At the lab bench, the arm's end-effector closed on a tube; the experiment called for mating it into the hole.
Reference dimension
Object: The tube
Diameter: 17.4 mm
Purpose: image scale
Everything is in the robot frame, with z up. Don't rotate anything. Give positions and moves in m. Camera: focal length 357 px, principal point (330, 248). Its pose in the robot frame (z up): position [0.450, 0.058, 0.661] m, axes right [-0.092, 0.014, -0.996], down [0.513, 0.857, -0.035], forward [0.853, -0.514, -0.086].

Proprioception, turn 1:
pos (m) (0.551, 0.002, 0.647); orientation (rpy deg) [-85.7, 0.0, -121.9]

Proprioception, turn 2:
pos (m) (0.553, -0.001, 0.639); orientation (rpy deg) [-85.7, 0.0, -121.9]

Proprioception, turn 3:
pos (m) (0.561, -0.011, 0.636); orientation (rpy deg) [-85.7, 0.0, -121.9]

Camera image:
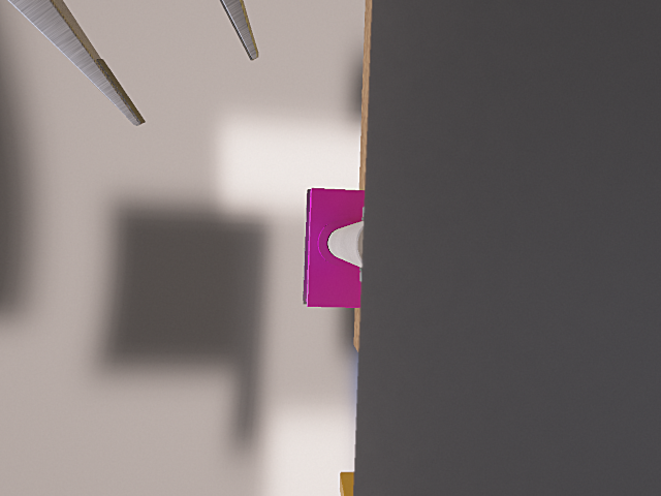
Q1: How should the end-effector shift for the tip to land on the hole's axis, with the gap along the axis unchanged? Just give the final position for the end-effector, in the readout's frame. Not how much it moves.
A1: (0.561, -0.011, 0.636)
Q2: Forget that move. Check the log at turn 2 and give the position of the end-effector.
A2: (0.553, -0.001, 0.639)
